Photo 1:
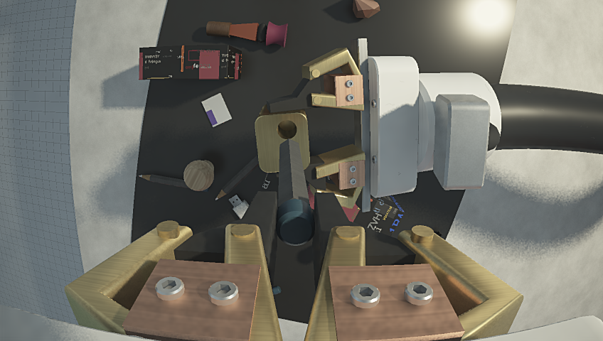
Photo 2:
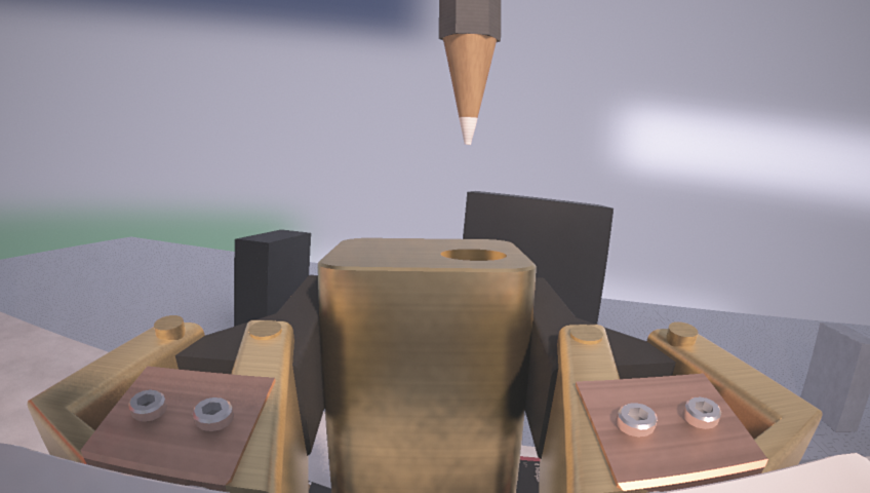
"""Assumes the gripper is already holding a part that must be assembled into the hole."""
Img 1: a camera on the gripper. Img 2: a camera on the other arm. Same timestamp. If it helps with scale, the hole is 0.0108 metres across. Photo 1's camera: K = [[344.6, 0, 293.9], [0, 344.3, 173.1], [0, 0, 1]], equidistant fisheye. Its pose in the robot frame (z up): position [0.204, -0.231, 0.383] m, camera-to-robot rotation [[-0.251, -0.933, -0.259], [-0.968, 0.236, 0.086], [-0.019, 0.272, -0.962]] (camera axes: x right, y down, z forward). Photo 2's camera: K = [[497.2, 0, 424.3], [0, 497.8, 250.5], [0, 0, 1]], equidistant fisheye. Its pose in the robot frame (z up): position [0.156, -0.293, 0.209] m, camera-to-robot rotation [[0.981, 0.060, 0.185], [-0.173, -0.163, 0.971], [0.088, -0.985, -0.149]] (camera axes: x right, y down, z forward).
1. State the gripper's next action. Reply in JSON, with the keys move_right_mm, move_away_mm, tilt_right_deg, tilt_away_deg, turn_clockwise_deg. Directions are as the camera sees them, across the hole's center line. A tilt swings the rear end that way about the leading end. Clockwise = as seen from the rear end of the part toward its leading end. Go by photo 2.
{"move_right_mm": 1.3, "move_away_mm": 1.2, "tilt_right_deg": -1, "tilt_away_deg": 1, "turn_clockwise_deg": 0}
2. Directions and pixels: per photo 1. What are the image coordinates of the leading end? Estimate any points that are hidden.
(288, 140)
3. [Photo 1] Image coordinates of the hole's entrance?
(287, 129)
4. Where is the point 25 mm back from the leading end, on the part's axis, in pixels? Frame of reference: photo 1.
(290, 154)
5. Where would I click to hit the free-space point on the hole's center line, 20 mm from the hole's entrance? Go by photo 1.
(286, 138)
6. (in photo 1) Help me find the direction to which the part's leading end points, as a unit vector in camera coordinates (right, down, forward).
[-0.03, -0.33, 0.94]
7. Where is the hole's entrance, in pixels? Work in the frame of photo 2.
(473, 254)
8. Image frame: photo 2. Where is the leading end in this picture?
(467, 144)
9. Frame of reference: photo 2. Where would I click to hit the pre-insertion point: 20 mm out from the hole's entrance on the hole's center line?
(476, 129)
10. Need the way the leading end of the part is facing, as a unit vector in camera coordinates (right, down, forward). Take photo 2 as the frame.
[-0.02, 0.98, 0.20]
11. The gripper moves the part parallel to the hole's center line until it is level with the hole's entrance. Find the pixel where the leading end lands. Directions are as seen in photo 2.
(465, 255)
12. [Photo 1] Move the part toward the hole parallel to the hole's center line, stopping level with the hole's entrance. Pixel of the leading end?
(289, 132)
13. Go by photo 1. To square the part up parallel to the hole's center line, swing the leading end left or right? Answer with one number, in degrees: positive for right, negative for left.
1
